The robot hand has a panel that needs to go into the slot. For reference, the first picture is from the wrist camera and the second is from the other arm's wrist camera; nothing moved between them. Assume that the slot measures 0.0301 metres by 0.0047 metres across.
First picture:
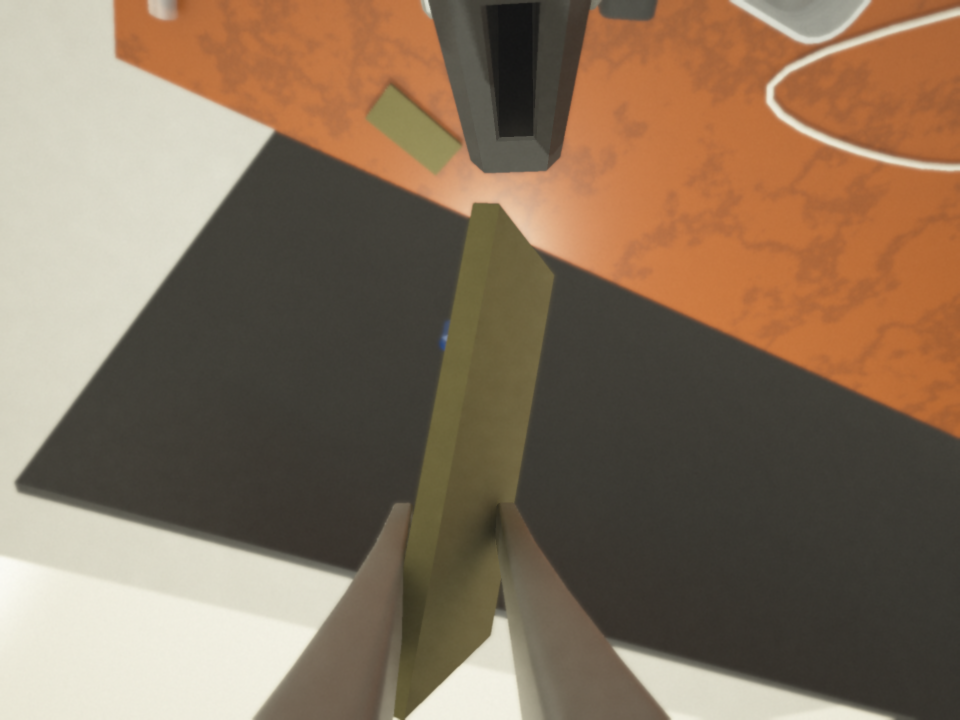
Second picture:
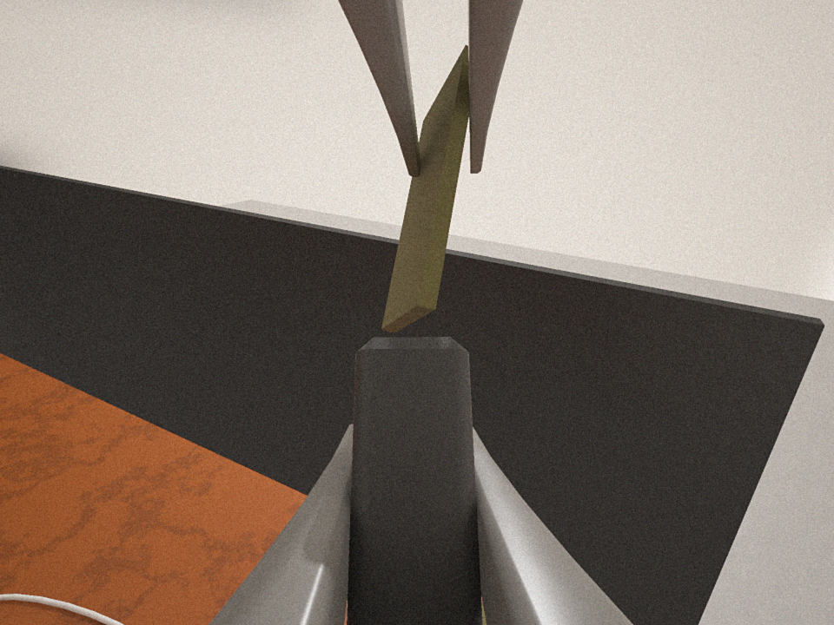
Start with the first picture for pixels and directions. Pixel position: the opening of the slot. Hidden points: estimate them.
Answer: (515,88)
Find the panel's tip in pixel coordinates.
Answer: (520,243)
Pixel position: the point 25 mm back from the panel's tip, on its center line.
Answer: (488,420)
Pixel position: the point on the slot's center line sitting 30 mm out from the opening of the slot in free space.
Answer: (517,355)
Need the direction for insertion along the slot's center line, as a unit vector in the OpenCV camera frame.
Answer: [-0.01, -1.00, -0.01]
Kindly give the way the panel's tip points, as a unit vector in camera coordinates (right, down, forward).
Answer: [0.18, -0.98, 0.08]
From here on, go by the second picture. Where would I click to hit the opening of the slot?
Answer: (408,371)
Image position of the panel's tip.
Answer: (404,321)
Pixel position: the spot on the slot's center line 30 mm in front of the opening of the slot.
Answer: (407,217)
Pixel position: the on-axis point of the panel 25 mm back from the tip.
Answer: (425,213)
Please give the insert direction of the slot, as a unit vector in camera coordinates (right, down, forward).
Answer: [0.01, 0.94, -0.35]
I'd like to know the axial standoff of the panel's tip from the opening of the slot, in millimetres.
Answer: 14.4 mm
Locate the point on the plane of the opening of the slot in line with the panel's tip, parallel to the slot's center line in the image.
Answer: (405,389)
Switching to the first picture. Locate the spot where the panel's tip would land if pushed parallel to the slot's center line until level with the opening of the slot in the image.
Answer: (519,140)
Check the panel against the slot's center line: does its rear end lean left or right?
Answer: Left
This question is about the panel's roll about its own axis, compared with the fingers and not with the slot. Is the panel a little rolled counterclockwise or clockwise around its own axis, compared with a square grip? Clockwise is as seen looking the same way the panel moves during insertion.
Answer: Counterclockwise
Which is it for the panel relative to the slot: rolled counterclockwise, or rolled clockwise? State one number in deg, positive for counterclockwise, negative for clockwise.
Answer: +16.4
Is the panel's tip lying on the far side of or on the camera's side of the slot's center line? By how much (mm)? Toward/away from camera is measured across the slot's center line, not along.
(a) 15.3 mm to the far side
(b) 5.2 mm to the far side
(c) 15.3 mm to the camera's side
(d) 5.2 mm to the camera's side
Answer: a
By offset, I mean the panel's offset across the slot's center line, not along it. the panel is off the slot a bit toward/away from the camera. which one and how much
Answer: away, 15.3 mm
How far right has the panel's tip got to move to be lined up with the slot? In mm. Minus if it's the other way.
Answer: -0.5
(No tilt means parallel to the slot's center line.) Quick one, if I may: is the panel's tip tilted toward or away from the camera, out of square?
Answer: Away
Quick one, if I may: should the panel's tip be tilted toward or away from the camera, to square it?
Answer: Toward
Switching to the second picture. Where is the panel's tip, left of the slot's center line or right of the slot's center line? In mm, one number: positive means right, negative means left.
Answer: -0.6
